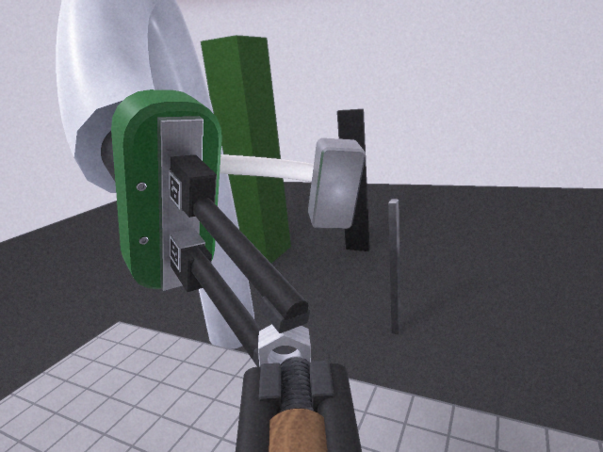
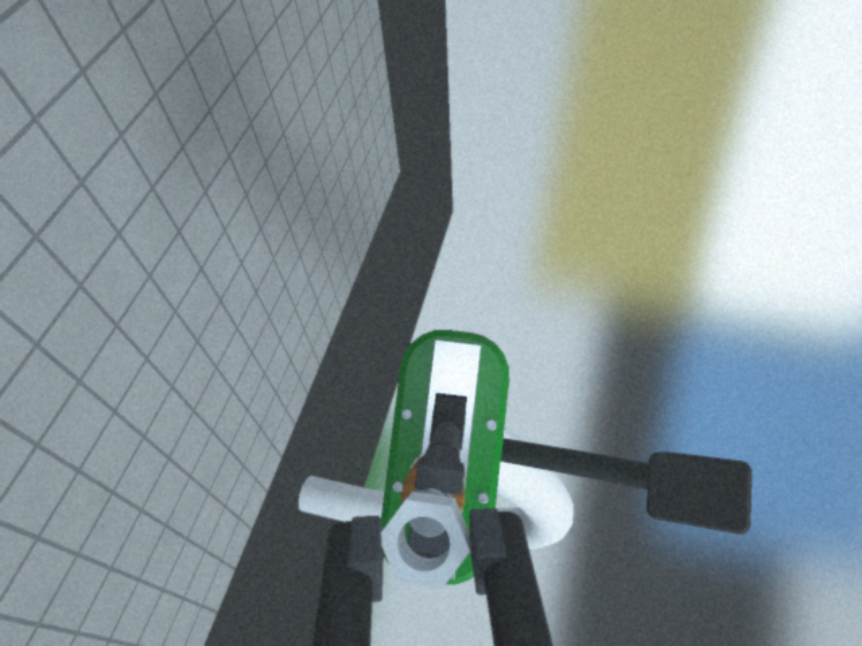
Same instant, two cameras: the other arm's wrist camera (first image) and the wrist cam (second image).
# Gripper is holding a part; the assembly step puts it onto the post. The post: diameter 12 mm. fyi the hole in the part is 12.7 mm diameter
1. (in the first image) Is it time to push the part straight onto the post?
Not yet. Swing the part's tail end 5° toward the camera, pivoting on its leading end. Move the part 4 mm right and 1 mm away from the camera. Then push it straight on.
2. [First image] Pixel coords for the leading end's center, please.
(284,359)
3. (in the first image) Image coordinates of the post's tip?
(295,367)
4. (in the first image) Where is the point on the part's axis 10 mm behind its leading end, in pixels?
(284,342)
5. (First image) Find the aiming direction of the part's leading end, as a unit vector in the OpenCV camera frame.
[0.05, 0.38, -0.92]
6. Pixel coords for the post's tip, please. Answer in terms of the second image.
(429,514)
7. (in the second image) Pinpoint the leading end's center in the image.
(429,532)
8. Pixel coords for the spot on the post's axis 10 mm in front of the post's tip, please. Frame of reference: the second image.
(427,523)
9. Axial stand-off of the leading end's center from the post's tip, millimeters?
4 mm
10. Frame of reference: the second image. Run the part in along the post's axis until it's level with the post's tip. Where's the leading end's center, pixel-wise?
(429,529)
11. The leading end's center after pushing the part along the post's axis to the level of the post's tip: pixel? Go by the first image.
(284,366)
